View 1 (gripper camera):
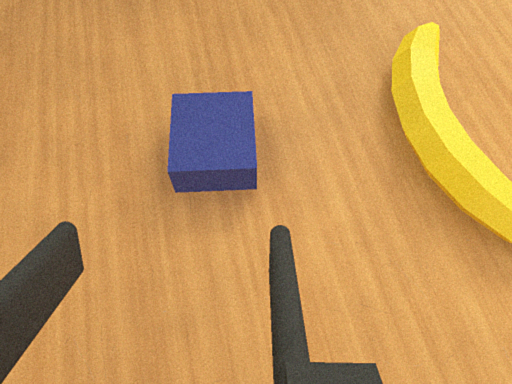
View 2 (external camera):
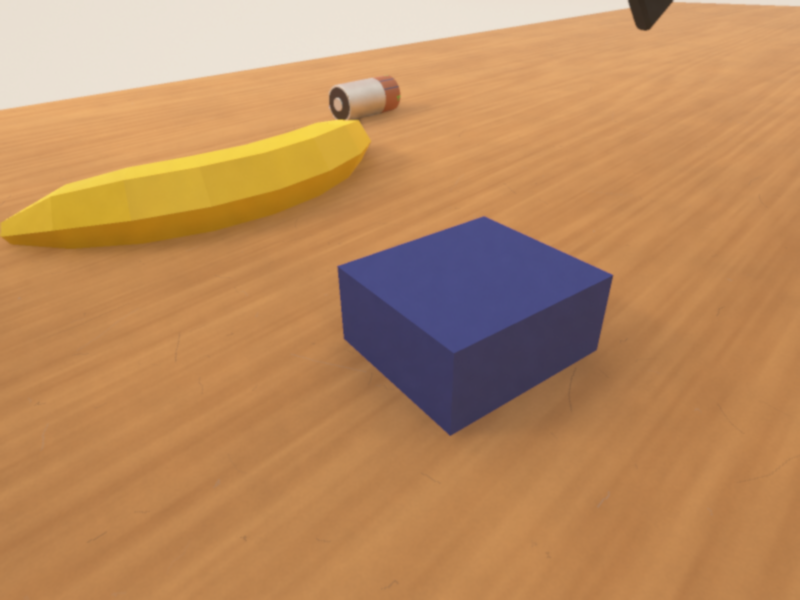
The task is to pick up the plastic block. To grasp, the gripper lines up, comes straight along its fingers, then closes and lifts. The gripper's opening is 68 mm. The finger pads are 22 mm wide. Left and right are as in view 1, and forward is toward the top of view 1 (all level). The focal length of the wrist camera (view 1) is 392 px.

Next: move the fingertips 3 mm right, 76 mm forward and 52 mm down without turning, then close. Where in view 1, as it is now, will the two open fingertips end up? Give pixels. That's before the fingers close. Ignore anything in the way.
[150, 150] and [269, 152]

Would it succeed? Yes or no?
No

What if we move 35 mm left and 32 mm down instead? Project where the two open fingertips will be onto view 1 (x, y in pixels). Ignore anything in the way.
[29, 271] and [186, 274]

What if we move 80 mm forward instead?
[117, 81] and [266, 84]

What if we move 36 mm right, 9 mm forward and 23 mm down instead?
[192, 245] and [351, 247]

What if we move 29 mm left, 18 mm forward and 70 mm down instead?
[84, 259] and [209, 261]

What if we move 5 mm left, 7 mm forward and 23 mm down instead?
[94, 249] and [254, 252]

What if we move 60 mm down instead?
[128, 288] and [264, 290]
